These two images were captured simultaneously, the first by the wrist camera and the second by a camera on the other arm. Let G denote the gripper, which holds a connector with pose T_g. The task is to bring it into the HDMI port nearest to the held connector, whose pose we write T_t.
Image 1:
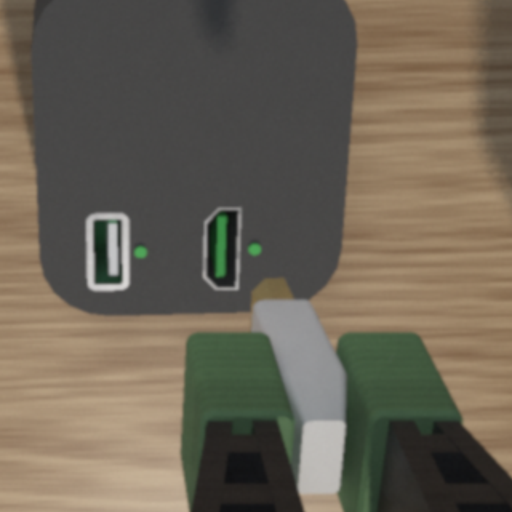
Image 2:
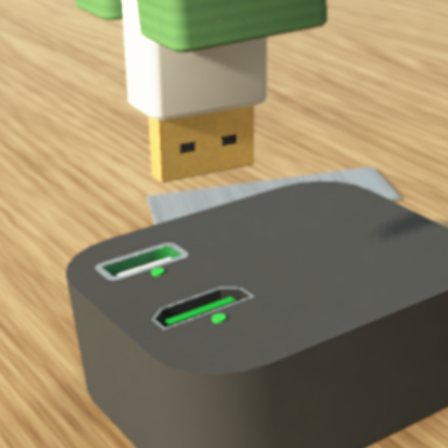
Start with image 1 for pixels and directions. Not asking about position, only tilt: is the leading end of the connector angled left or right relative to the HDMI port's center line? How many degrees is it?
3° left

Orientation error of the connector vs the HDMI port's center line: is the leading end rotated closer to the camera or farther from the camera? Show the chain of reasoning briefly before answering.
If it were straight, the connector would be seen about 34° from end-on
It's seen about 31° from end-on
Its tail end leans 34 - 31 = 3° closer to the camera, so its leading end points farther from the camera
Answer: Farther
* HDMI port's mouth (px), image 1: [221, 249]
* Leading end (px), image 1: [265, 320]
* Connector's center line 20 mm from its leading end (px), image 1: [296, 396]
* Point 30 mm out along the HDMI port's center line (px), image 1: [250, 353]
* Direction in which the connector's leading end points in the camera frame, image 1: [-0.03, -0.33, 0.95]
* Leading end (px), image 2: [201, 169]
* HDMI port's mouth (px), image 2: [200, 305]
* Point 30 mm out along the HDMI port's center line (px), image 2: [179, 109]
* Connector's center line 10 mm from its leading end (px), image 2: [199, 96]
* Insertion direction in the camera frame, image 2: [0.02, 0.86, 0.51]
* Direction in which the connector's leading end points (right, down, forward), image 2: [-0.05, 0.87, 0.50]
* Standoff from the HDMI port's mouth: 22.5 mm
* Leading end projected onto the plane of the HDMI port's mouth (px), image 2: [215, 312]
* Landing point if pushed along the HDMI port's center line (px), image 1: [242, 245]

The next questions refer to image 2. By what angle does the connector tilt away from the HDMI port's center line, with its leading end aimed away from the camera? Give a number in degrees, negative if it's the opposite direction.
0

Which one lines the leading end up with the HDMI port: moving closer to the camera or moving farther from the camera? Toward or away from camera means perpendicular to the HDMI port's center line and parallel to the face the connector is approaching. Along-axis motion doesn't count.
Farther

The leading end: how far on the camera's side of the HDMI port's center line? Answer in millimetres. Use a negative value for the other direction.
+2.7

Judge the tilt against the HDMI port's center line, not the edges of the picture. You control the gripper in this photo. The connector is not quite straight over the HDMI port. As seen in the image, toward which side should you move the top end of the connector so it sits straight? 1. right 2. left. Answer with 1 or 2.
2

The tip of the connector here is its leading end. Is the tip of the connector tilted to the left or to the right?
The tip is tilted to the left.
